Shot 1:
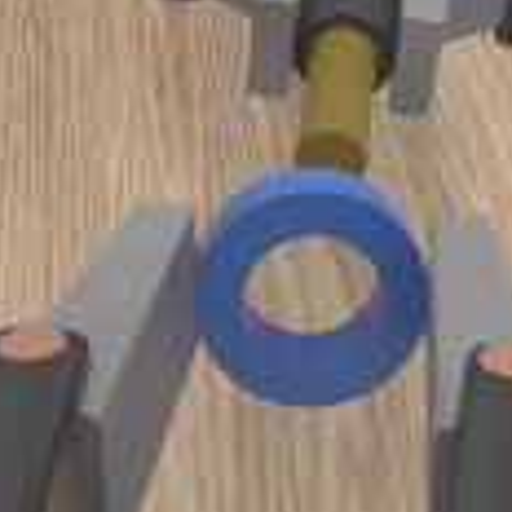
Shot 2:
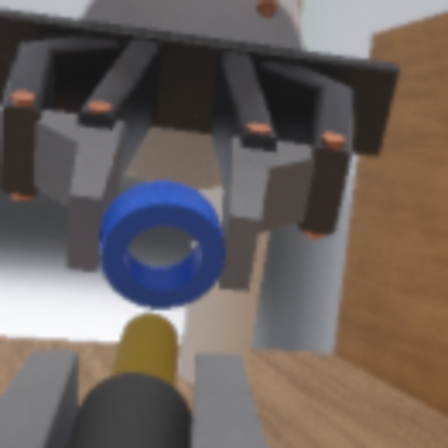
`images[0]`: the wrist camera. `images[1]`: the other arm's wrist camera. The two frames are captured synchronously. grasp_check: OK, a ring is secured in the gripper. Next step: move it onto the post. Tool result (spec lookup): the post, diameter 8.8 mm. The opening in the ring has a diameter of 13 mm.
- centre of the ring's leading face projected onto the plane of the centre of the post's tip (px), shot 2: (154, 312)
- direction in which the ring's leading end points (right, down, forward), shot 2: [0.10, 0.61, -0.79]
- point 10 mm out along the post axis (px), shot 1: (324, 210)

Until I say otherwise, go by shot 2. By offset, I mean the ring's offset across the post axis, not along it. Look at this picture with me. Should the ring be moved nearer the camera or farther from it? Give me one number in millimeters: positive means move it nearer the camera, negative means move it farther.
-4.4 mm

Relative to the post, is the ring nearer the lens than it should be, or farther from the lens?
Nearer
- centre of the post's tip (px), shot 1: (330, 163)
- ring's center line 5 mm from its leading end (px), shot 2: (161, 243)
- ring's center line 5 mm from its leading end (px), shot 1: (312, 292)
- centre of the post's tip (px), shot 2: (149, 340)
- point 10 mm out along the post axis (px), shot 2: (153, 317)

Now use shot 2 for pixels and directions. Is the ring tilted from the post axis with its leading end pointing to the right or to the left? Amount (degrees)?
right, 8 degrees

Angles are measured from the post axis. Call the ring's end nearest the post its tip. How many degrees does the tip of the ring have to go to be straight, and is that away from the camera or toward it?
15°, toward the camera

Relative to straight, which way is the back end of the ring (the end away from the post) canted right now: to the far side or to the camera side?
Camera side
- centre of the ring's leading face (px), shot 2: (163, 259)
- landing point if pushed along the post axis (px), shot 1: (328, 131)
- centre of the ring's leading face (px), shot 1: (309, 272)

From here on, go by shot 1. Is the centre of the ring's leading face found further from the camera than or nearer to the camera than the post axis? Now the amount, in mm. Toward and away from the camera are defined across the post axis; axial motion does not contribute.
nearer, 4.3 mm
